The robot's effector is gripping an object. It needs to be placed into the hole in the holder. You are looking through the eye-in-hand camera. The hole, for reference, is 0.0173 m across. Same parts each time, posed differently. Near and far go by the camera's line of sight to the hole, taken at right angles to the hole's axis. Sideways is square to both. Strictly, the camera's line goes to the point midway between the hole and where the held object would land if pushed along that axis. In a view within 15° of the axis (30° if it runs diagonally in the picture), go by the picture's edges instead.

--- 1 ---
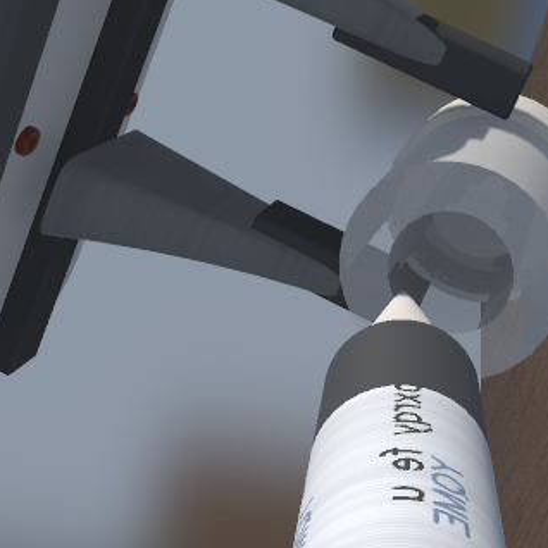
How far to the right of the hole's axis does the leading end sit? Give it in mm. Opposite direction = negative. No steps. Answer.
-3.9
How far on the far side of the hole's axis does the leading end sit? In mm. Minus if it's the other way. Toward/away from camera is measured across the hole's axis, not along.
5.3
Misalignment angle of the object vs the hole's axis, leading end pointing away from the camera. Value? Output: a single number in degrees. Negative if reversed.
6
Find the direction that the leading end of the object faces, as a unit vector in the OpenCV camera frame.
[0.00, -0.17, 0.98]

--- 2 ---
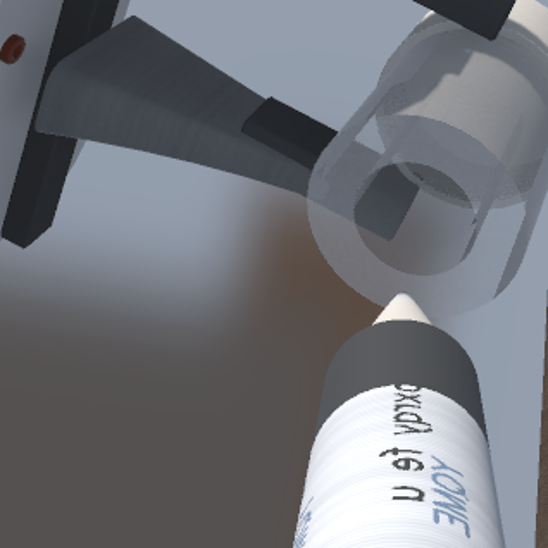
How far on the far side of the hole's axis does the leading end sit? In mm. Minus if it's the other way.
8.2
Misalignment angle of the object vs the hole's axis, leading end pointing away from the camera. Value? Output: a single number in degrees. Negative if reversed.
20
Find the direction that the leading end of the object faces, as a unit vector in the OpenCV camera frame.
[0.00, -0.17, 0.98]

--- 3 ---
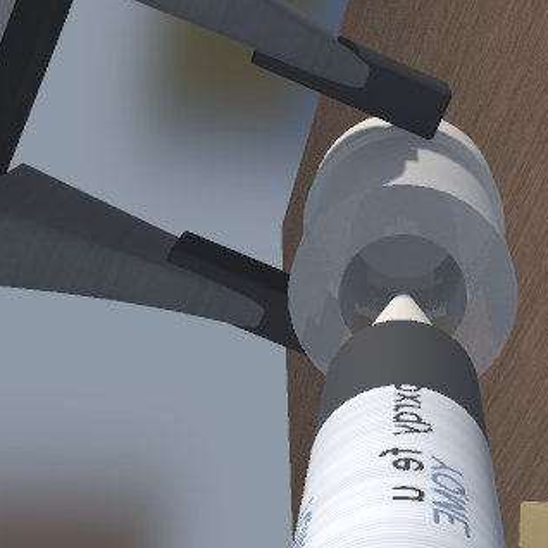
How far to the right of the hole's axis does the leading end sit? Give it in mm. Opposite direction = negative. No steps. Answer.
0.0
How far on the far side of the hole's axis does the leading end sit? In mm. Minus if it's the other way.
0.0
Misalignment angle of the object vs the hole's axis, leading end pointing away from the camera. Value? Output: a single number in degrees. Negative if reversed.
0
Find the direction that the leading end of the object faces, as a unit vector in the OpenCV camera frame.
[0.00, -0.17, 0.98]

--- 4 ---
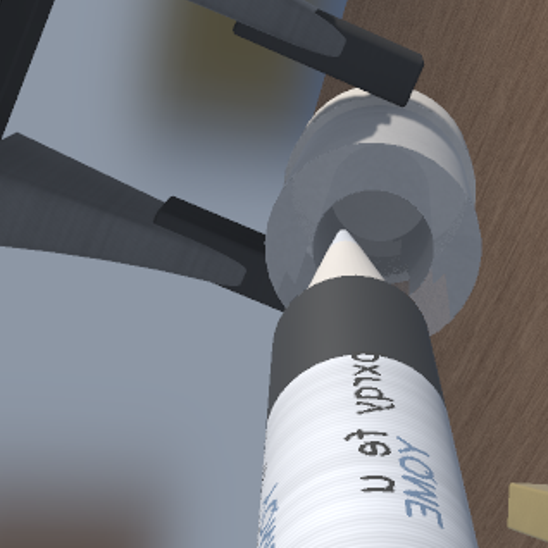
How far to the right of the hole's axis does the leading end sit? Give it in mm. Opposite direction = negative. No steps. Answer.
-4.4
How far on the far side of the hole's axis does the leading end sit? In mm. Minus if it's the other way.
-4.2
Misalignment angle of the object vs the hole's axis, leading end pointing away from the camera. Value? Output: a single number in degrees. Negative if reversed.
-6
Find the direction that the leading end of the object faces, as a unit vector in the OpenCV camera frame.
[-0.09, -0.28, 0.96]

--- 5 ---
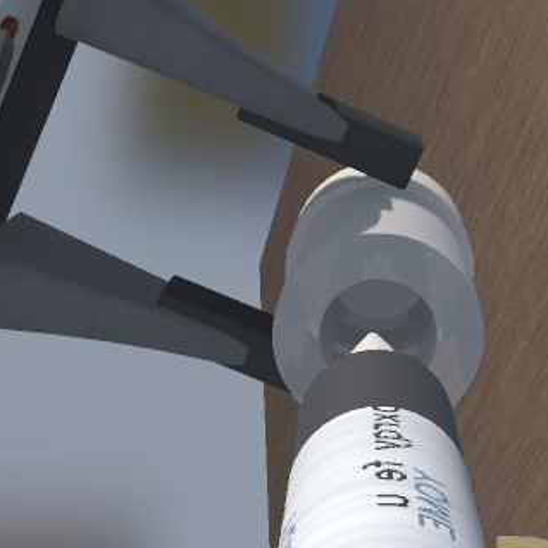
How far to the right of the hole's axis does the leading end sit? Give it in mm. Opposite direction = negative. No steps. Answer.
-0.8
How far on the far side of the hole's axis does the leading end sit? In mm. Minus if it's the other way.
-3.6
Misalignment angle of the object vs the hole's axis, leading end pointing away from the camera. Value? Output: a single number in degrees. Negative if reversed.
2
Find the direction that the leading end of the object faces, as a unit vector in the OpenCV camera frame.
[-0.05, -0.10, 0.99]

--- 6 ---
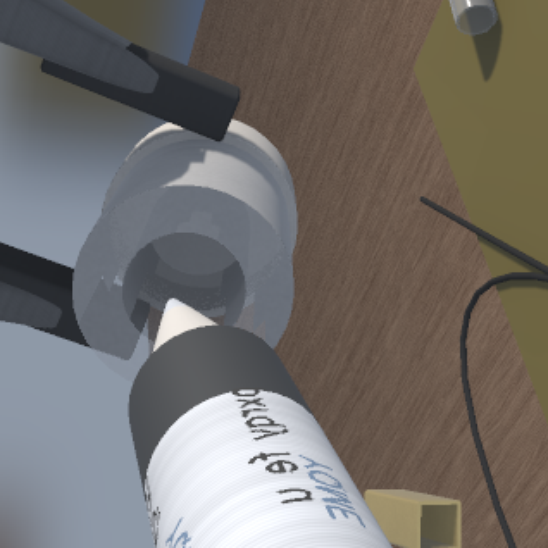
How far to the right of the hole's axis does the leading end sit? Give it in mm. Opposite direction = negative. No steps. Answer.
-1.1
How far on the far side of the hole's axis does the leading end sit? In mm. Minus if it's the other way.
-2.1
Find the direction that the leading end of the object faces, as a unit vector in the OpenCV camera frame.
[-0.33, -0.17, 0.93]

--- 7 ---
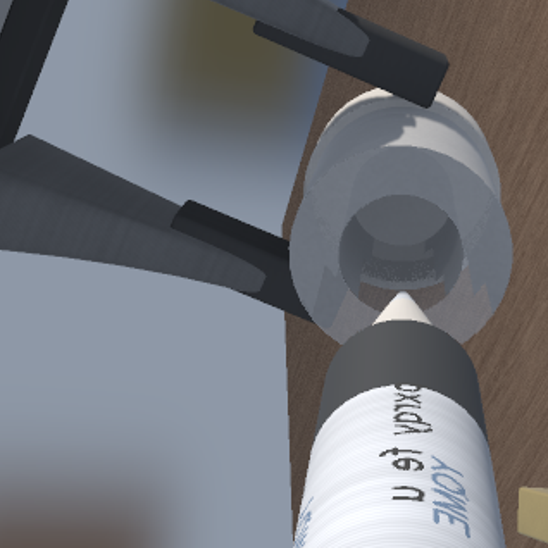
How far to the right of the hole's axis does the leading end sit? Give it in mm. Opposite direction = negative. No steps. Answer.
0.4
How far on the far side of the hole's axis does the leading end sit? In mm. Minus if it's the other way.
4.3
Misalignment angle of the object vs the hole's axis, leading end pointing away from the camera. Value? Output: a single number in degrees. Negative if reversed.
0
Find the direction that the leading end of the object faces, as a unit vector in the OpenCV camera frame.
[0.00, -0.17, 0.98]

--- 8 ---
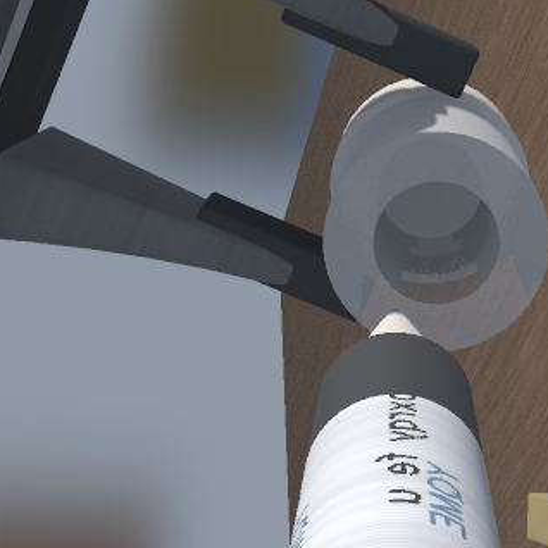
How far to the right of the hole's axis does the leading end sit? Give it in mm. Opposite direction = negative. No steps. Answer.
-5.9
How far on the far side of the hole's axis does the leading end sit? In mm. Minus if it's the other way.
8.8
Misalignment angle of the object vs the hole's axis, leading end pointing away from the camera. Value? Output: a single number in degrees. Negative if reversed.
1
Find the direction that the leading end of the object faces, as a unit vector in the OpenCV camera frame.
[-0.01, -0.14, 0.99]
